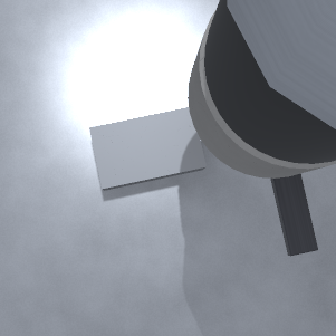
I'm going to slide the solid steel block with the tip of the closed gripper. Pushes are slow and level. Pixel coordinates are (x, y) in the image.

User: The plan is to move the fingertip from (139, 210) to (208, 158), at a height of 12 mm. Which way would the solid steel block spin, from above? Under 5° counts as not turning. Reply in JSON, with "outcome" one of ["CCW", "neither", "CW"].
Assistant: {"outcome": "CCW"}
